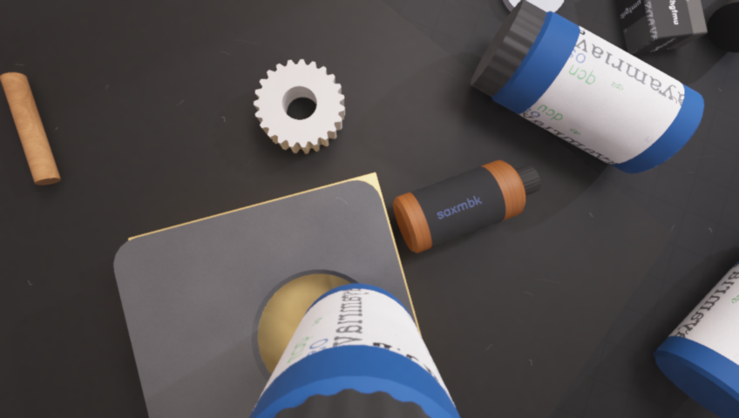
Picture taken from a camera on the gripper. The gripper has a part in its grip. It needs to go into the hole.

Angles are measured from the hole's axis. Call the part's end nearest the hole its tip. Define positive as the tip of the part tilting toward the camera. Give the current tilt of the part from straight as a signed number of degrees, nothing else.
3

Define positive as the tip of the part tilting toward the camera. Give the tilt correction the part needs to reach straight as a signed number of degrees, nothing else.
-3

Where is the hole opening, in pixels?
x=318, y=335

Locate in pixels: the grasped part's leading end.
x=357, y=342

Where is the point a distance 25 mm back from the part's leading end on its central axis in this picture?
x=356, y=370

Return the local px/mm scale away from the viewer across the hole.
2.5

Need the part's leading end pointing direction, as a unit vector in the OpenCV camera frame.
[-0.02, 0.02, 1.00]

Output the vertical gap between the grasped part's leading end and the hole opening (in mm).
8.7

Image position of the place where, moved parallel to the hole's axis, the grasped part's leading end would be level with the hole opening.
x=356, y=335
